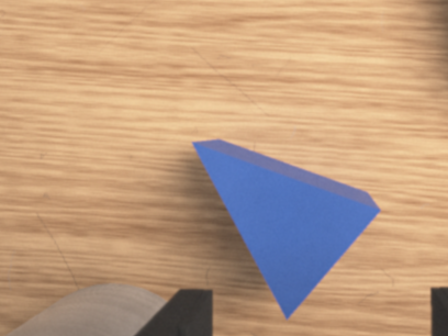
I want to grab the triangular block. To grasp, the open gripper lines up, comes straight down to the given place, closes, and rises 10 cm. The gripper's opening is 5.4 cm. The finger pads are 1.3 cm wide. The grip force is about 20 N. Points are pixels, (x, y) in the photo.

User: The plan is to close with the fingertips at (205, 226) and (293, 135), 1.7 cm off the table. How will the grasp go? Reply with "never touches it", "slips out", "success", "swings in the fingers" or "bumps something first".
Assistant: success
